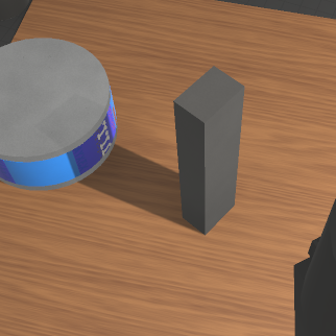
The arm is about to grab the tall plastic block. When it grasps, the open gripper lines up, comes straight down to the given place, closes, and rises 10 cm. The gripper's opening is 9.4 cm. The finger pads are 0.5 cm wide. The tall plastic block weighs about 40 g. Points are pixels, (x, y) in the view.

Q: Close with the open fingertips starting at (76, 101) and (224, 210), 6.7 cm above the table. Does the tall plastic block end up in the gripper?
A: No
